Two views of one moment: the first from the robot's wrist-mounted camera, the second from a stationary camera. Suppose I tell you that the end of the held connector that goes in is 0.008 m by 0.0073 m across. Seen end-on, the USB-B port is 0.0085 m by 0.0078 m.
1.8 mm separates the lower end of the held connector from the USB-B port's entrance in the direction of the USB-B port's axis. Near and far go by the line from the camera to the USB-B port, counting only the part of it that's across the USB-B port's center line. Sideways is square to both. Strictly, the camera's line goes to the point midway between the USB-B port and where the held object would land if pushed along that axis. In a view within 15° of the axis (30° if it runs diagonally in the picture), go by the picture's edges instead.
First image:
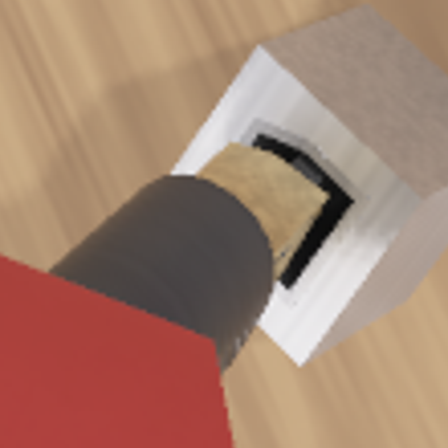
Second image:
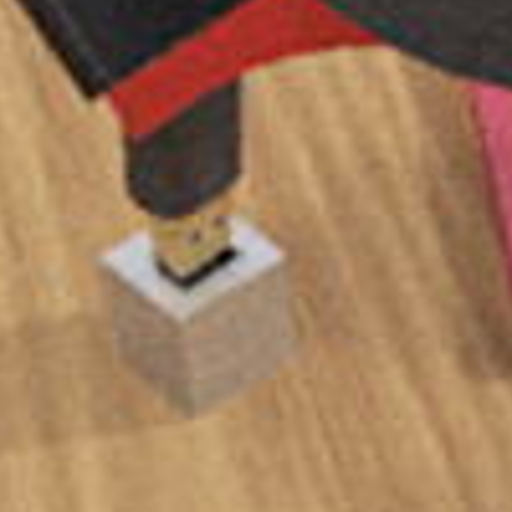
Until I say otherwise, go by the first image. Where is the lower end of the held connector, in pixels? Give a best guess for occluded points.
(257, 205)

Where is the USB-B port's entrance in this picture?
(279, 204)

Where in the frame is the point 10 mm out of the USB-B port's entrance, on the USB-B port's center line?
(204, 242)

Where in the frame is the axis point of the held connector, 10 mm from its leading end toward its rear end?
(198, 264)

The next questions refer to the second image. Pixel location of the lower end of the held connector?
(186, 242)

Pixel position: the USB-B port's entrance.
(193, 256)

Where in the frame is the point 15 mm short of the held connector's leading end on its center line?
(183, 159)

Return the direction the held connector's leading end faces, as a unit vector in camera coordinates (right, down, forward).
[-0.01, 0.62, 0.79]

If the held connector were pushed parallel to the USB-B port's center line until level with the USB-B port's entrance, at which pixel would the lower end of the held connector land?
(188, 254)

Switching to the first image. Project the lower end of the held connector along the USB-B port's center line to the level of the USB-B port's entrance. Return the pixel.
(270, 198)

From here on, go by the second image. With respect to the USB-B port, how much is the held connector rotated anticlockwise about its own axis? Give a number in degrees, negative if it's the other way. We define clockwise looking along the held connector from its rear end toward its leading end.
3

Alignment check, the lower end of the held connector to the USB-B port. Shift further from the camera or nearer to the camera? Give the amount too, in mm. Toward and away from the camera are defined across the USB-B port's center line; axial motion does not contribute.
0.5 mm nearer

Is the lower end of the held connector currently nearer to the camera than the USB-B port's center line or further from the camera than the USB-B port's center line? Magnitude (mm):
0.5 mm further

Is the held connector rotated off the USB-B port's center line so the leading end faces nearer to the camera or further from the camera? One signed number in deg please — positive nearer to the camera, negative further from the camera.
-9

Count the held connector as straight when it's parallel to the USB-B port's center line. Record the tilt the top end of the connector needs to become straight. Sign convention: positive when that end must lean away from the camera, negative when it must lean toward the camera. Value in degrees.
9°

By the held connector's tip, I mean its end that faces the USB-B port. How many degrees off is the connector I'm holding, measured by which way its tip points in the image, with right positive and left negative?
-4°

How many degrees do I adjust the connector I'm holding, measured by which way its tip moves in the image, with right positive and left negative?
4°

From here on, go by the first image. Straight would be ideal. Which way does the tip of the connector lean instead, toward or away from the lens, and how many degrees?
Away from the lens, 2°

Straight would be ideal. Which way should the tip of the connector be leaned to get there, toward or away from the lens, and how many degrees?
Toward the lens, 2°
